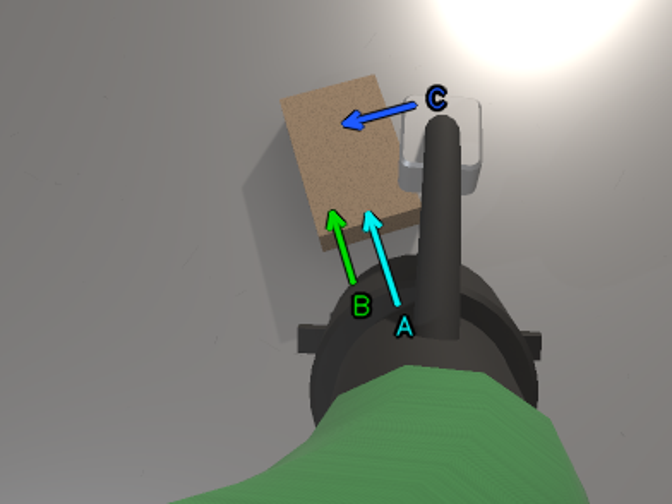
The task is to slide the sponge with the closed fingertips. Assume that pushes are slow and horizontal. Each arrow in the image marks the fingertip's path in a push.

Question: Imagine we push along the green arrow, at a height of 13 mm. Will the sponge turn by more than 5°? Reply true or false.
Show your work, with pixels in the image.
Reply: The push goes from (353, 282) to (332, 213).
In the image, it goes mostly up.
The center of mass is at (349, 161).
The push's line passes left of the center of mass.
Pushing up, left of the center of mass, turns it clockwise.
Answer: true
